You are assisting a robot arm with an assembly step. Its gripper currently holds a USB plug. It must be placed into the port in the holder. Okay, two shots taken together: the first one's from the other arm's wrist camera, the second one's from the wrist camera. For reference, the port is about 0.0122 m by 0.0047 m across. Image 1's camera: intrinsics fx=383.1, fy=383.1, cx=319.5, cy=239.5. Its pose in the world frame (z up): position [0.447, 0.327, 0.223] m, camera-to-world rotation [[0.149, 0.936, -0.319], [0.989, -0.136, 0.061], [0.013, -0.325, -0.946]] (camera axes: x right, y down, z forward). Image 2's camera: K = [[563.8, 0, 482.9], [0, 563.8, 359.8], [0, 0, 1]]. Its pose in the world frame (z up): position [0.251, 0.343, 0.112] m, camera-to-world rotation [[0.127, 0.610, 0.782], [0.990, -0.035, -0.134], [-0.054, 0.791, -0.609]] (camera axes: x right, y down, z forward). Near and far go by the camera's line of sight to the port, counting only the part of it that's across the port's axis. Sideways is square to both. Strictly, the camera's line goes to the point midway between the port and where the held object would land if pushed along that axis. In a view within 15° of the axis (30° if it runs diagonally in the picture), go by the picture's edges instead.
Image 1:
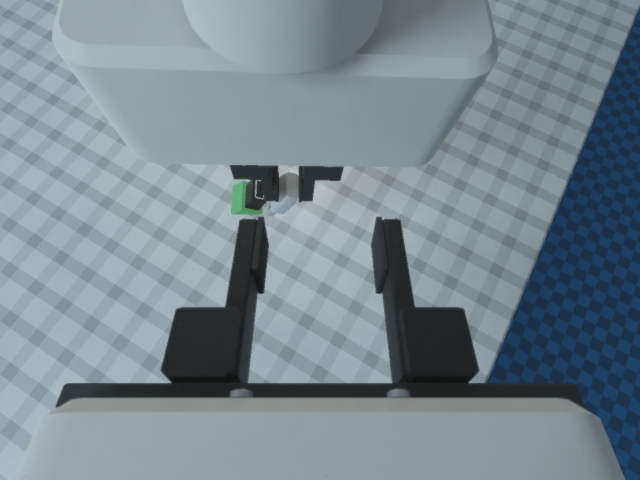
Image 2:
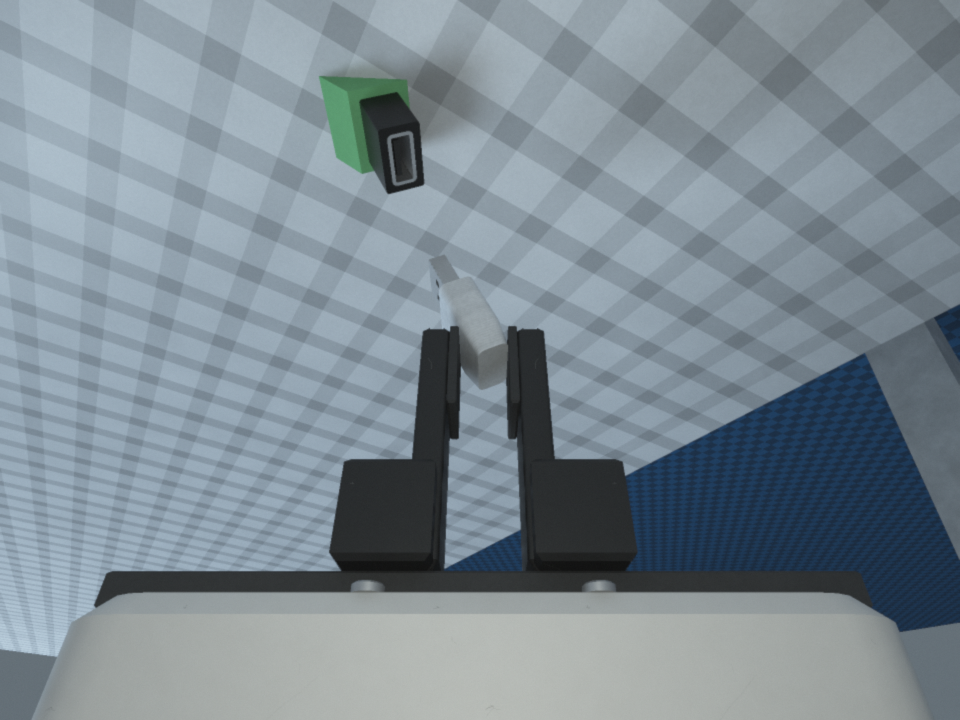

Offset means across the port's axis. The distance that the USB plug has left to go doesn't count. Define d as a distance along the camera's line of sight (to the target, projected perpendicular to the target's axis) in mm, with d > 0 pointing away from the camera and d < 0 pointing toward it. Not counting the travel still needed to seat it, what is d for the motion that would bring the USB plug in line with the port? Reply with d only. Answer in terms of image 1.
16.9

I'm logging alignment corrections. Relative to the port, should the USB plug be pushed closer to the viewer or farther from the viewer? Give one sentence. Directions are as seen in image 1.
It should be pushed farther from the viewer.
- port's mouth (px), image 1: x=259, y=189
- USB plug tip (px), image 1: x=270, y=206
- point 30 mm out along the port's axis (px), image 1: x=276, y=169
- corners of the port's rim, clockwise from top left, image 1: x=256, y=180, x=263, y=181, x=262, y=198, x=256, y=196
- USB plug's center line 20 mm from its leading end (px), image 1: x=283, y=194
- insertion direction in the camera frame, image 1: [-0.47, 0.29, 0.83]
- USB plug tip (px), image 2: x=438, y=273
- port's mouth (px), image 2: x=402, y=159
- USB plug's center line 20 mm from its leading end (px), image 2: x=469, y=327
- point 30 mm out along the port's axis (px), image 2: x=448, y=232
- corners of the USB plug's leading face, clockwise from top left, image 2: x=427, y=258, x=444, y=253, x=447, y=287, x=431, y=292
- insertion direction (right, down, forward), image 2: [-0.41, -0.73, 0.55]
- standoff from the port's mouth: 20.2 mm
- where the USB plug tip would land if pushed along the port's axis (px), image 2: x=410, y=226
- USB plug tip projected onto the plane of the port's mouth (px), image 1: x=258, y=218
